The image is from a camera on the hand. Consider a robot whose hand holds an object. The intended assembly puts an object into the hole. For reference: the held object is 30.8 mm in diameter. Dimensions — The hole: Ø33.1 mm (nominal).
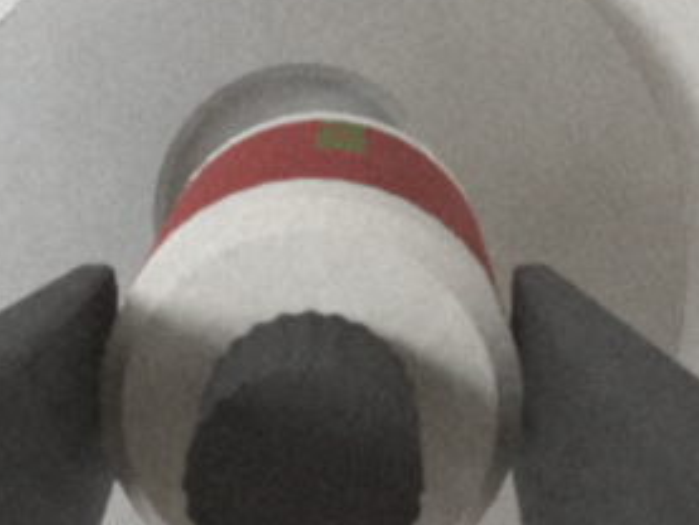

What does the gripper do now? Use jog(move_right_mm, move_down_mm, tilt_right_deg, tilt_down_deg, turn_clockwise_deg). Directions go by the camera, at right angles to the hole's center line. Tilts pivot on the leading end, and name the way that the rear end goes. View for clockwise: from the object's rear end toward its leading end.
jog(6.3, 0.7, 15, -5, 0)
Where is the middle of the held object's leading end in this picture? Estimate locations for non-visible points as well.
(323,265)
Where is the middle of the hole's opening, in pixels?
(301,210)
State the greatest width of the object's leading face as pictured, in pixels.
277 px
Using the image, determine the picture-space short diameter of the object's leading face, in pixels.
266 px
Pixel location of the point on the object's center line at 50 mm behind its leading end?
(303,484)
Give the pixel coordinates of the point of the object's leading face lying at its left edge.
(185,262)
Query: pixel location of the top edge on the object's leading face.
(323,129)
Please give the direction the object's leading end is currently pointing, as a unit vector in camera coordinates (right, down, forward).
[0.00, -0.15, 0.99]
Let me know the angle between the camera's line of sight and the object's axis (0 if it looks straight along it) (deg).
16 deg
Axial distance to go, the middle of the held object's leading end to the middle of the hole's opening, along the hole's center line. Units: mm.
Unclear from nearly end-on: probably 35 to 54 mm. A side view would help.
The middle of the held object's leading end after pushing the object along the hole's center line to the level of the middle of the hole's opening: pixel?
(251,207)
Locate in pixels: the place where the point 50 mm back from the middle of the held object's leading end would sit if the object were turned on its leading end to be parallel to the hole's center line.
(500,406)
